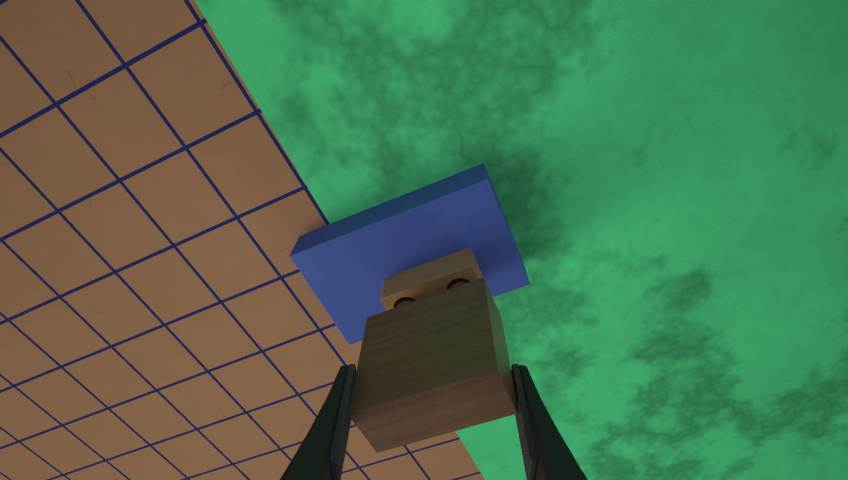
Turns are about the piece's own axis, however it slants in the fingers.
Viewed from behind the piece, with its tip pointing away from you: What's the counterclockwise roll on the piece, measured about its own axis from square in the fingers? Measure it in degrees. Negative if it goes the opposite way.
23.1
